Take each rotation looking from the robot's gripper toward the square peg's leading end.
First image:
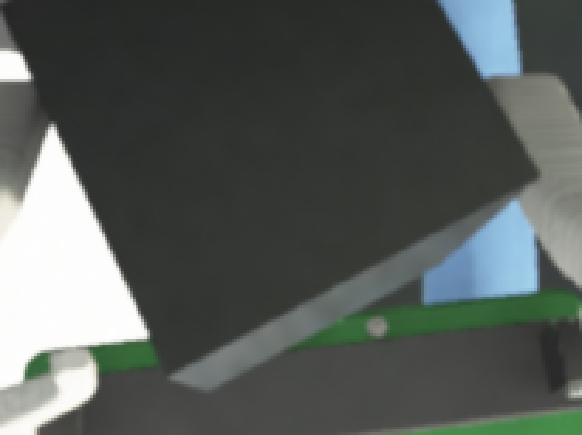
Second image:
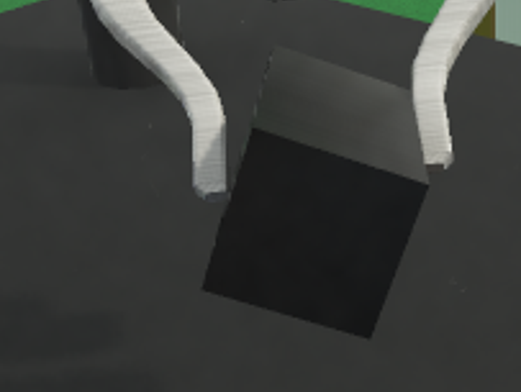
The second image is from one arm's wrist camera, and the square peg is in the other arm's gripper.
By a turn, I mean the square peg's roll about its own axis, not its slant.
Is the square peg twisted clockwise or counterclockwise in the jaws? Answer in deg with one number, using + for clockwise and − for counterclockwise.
-27

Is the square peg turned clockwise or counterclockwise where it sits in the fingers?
Counterclockwise
